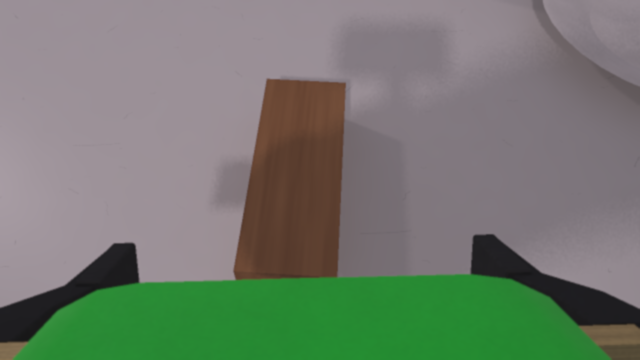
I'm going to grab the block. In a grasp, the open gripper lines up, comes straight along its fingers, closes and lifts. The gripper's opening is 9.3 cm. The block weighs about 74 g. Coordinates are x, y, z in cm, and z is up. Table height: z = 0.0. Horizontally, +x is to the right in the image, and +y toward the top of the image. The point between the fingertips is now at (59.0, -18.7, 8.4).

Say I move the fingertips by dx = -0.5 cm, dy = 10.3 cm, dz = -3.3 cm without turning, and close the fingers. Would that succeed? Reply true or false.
false

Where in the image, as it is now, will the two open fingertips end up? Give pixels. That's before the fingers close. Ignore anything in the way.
(196, 91) and (403, 88)
